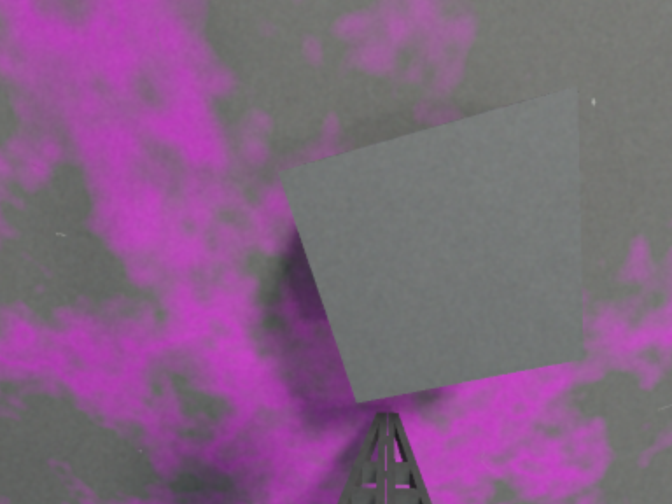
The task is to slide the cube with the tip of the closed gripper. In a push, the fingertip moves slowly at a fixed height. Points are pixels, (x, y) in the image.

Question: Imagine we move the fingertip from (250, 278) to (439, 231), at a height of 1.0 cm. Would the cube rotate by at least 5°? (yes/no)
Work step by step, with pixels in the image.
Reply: In the image, it goes mostly right.
The center of mass is at (434, 244). Projected to the push's height, it's at (430, 232).
The push's line passes through the center of mass.
Pushing right, through the center of mass, slides it with almost no turn.
Answer: no
